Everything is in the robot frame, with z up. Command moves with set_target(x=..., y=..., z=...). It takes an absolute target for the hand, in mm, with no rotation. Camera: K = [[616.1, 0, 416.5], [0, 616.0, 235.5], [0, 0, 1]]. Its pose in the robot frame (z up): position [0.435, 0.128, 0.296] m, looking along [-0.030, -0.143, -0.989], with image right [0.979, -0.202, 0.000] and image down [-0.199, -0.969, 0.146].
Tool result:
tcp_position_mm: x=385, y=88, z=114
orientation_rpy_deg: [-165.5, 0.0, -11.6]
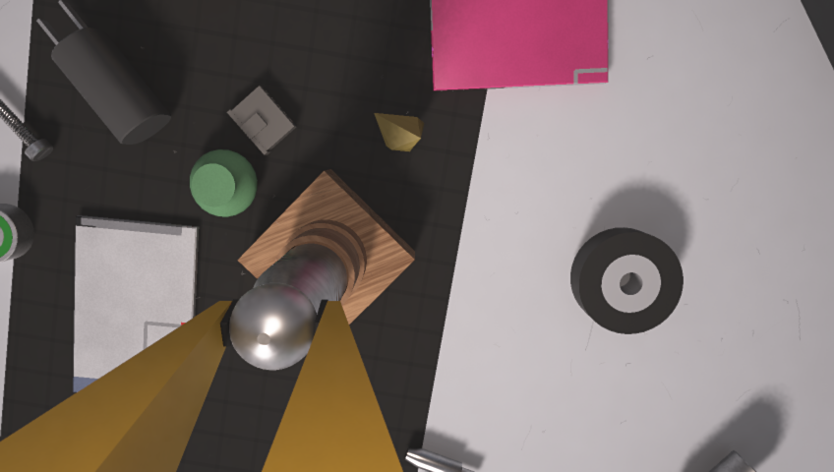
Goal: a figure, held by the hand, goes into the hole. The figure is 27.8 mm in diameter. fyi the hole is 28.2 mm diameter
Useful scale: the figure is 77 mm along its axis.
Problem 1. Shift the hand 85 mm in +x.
set_target(x=470, y=88, z=114)
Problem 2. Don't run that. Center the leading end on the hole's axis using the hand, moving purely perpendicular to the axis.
set_target(x=385, y=88, z=114)
